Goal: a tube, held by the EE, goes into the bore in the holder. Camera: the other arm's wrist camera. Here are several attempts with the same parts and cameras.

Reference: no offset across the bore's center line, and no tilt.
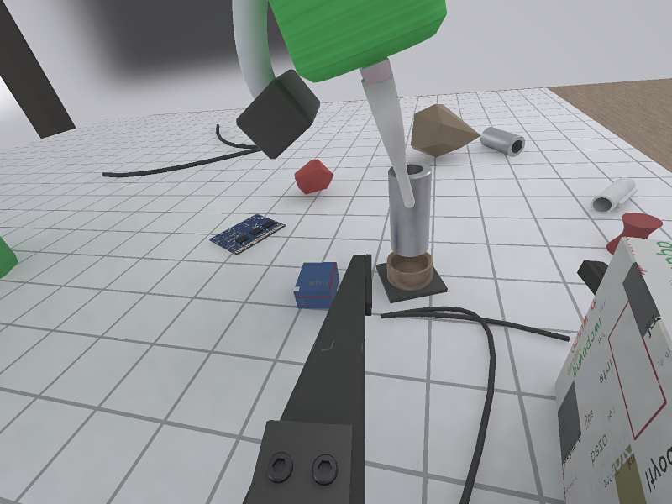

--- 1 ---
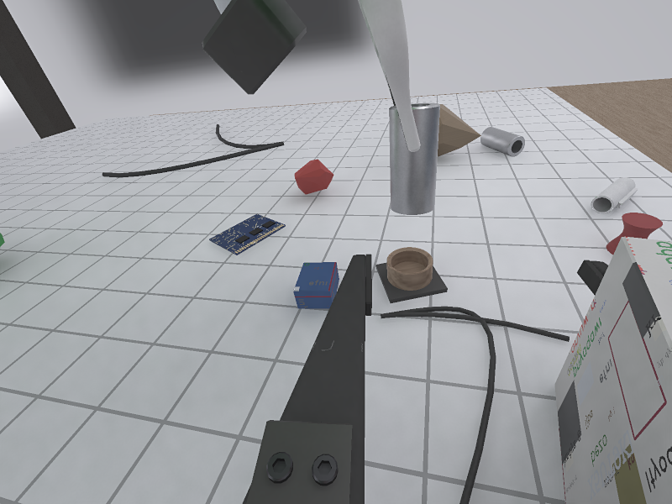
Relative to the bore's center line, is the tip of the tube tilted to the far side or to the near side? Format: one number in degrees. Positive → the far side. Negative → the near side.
-7
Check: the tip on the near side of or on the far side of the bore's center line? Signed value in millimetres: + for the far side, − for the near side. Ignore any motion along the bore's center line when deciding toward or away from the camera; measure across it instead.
-10.9
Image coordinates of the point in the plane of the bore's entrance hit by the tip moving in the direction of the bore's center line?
(411, 270)
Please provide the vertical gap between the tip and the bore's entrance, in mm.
42.9 mm

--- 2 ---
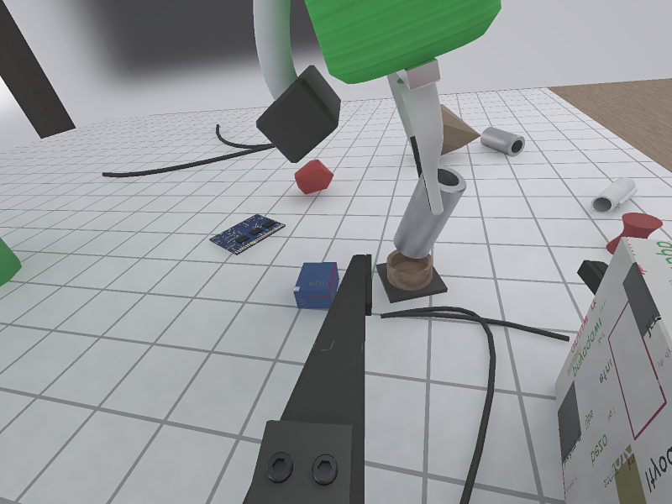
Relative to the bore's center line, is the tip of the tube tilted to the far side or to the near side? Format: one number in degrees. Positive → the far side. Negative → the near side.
10
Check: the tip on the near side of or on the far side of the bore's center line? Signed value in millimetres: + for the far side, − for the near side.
-1.9
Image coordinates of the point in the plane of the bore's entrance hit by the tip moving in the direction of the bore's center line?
(411, 261)
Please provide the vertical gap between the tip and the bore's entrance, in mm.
13.0 mm
